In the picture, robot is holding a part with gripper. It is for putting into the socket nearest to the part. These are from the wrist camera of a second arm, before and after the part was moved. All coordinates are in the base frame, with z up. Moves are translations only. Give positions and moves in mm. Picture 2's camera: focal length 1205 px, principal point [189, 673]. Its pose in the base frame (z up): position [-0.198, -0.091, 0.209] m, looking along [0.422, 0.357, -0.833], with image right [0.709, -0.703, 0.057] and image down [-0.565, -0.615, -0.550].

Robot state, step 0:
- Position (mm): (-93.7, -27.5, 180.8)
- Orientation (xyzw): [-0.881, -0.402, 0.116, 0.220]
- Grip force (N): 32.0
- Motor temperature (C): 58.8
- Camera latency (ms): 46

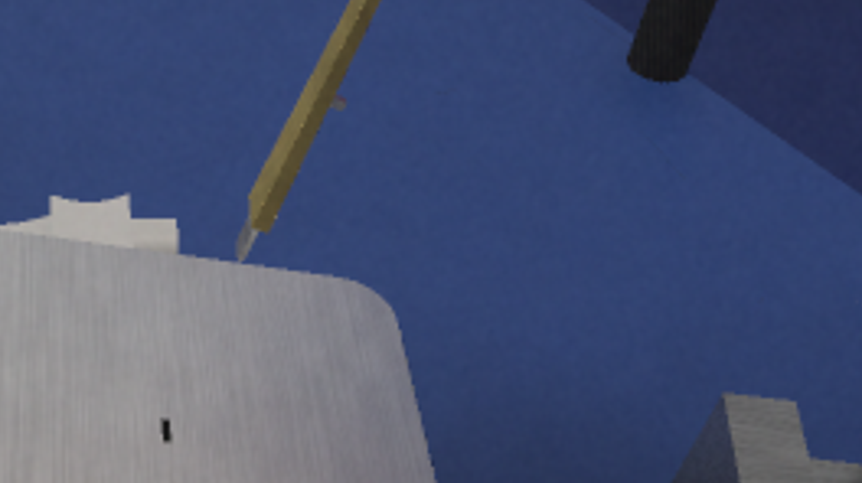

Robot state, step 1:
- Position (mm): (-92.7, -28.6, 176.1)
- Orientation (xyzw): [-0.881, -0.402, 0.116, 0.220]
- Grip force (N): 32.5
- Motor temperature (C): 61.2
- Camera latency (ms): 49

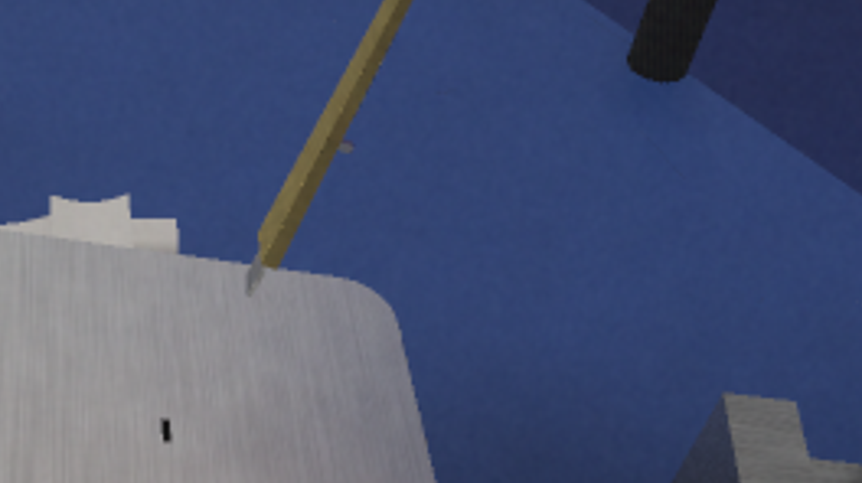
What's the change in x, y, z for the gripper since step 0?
(1.0, -1.1, -4.7)
